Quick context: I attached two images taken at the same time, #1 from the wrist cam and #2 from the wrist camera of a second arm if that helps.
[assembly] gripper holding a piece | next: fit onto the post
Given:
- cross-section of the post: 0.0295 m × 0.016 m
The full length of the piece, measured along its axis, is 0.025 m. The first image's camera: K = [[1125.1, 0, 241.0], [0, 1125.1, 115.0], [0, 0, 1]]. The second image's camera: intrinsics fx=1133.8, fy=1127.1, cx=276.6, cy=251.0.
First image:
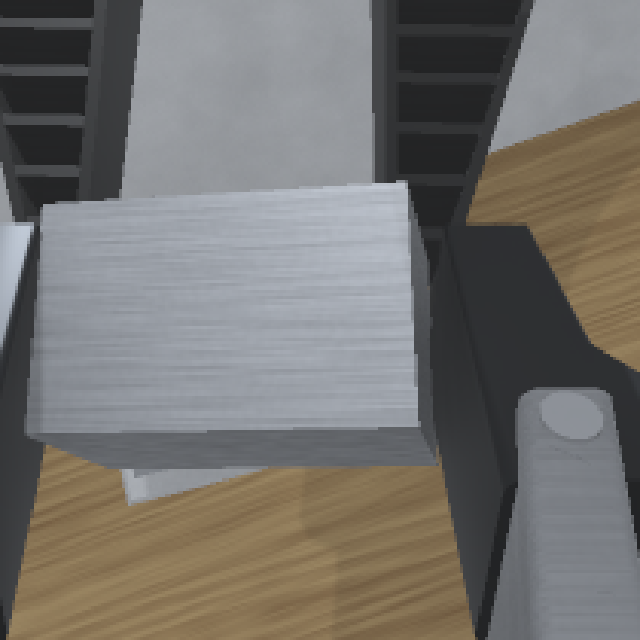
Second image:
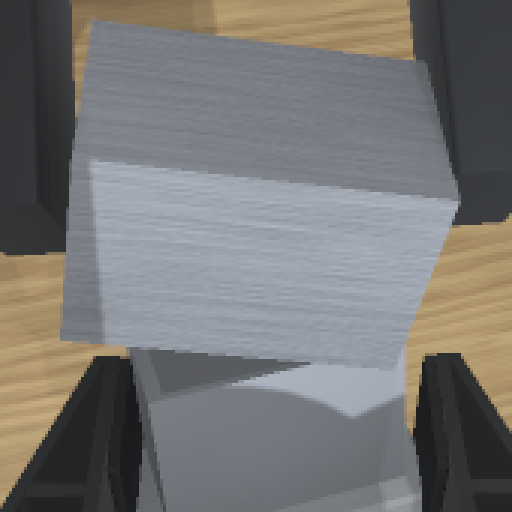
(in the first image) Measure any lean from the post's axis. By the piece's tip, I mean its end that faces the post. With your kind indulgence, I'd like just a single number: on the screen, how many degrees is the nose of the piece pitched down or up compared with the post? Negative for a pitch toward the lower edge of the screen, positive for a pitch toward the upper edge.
-10°
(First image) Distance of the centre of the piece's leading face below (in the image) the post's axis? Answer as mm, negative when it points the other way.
-1
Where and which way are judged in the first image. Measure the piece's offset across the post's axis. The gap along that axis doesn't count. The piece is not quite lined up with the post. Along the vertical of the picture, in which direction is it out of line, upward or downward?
Upward
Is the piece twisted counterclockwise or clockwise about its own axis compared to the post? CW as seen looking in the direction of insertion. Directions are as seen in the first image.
clockwise
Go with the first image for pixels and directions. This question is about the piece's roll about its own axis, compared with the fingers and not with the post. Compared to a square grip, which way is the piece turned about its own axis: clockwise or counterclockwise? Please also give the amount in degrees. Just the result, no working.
1 degree clockwise
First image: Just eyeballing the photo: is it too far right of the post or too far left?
It's too far right.
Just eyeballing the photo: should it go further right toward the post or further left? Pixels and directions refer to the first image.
It should go further left.
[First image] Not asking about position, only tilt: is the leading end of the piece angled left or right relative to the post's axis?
right
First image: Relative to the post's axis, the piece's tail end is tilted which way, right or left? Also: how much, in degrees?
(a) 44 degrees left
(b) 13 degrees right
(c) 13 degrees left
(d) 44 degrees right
c
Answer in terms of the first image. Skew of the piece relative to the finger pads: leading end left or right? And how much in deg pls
13 degrees right
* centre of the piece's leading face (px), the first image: (270, 365)
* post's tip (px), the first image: (244, 374)
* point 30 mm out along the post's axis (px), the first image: (247, 363)
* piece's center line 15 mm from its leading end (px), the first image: (240, 332)
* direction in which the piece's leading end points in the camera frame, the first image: [0.22, 0.41, 0.89]
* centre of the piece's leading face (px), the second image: (230, 283)
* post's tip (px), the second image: (259, 328)
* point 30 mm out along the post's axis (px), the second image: (238, 97)
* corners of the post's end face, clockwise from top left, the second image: (121, 316), (356, 263), (405, 341), (147, 404)
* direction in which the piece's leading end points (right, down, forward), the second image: [-0.17, 0.70, 0.69]
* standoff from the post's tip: 7 mm
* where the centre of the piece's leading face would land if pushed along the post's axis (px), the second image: (235, 334)
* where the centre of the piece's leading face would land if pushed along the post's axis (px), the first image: (268, 368)
